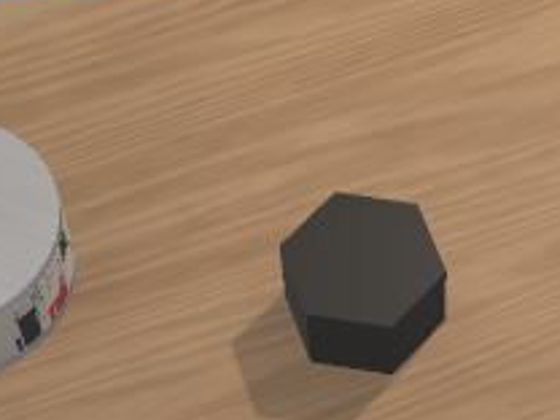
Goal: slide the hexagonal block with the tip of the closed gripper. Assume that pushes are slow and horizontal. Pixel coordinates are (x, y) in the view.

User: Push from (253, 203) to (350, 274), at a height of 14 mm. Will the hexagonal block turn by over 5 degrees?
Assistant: No
